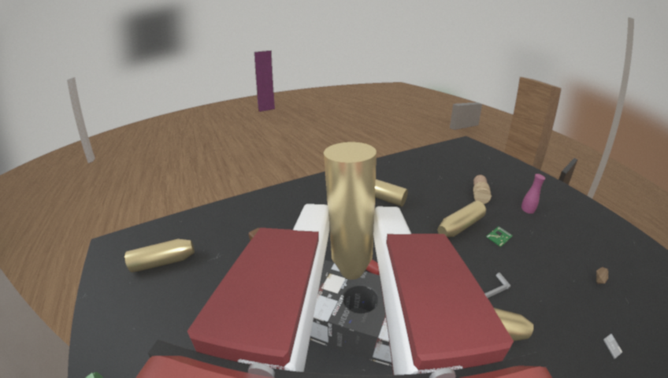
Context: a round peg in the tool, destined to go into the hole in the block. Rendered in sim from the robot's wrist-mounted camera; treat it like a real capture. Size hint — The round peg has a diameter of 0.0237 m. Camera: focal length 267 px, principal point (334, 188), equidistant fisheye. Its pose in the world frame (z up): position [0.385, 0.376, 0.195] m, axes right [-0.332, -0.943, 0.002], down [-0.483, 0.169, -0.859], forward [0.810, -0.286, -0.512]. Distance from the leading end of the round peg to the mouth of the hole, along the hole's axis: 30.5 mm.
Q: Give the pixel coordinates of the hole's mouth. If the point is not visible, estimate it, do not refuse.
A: (360, 298)

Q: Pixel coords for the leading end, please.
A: (352, 271)

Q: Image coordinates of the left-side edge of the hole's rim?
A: (343, 297)

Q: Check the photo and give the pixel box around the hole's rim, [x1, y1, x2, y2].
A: [343, 285, 378, 313]

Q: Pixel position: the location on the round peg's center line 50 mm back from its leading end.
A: (351, 204)

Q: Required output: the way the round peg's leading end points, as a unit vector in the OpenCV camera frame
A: [0.05, 0.86, 0.51]

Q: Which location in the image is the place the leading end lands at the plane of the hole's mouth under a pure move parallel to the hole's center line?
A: (350, 299)

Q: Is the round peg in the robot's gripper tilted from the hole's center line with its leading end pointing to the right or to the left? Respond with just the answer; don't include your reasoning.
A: Right

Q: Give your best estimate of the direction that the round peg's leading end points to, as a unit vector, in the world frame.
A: [-0.02, -0.05, -1.00]

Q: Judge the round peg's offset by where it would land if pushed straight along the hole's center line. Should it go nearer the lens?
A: No

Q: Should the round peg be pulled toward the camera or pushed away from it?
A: pushed

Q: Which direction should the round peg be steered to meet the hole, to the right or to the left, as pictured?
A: It should be steered to the right.

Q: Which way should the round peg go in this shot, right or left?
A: It should go right.

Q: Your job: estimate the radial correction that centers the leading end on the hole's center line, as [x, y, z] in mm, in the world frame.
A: [-1.9, -7.3, 0.0]

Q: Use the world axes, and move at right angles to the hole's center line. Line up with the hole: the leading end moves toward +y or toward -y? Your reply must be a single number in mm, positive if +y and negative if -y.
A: -7.3

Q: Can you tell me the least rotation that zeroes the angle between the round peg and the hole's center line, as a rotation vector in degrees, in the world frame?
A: [3, -1, 0]
